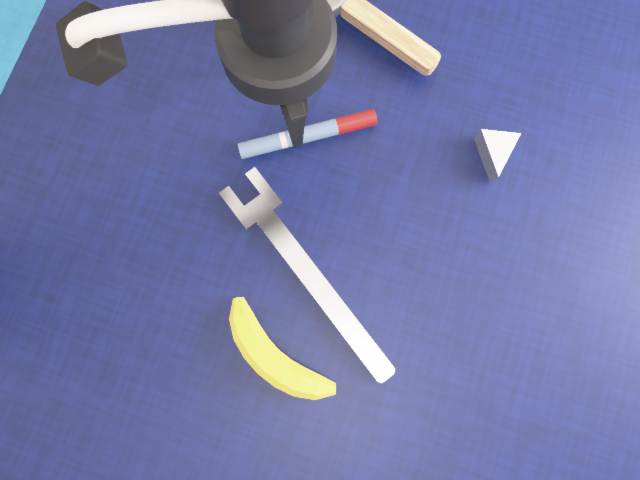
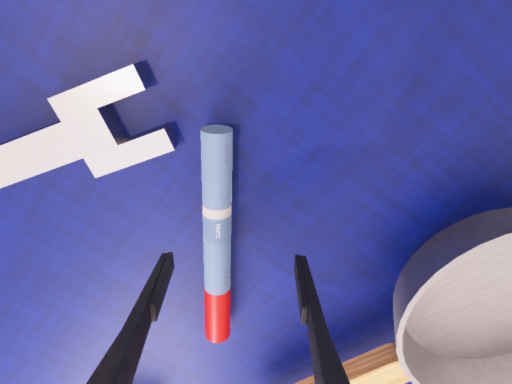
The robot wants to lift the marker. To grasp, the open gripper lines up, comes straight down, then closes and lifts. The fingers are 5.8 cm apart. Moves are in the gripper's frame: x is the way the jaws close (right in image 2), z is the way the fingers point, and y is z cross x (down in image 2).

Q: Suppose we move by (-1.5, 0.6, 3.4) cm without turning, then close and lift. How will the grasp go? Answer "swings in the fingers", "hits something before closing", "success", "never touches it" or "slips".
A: success

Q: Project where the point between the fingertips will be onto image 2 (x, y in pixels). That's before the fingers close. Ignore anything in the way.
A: (210, 231)

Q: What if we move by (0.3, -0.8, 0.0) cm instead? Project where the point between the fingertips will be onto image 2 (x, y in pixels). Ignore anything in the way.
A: (240, 247)

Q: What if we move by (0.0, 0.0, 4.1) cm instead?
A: (238, 217)

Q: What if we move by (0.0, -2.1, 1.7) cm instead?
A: (235, 205)

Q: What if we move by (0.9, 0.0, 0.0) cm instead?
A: (253, 260)
